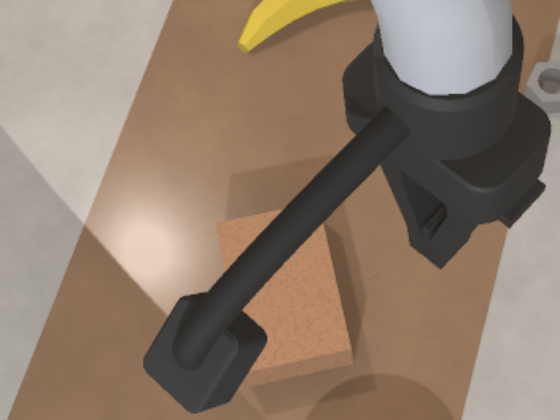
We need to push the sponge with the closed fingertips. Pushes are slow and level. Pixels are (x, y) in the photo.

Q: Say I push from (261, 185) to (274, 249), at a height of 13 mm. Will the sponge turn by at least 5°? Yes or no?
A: No
